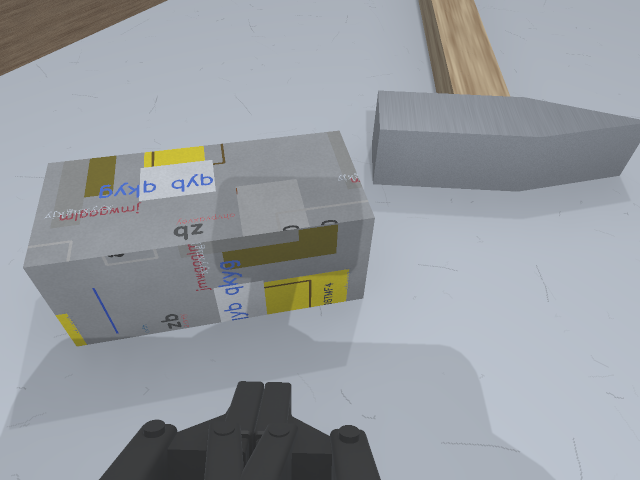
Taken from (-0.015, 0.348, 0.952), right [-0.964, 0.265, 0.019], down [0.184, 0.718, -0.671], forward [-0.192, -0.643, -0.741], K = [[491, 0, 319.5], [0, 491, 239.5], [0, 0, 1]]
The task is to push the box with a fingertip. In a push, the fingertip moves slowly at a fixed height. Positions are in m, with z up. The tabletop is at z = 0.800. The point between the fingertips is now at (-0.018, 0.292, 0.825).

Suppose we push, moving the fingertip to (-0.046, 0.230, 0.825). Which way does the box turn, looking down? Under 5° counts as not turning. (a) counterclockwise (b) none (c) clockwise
a

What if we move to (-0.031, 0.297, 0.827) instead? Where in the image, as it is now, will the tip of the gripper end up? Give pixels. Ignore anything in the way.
(315, 407)
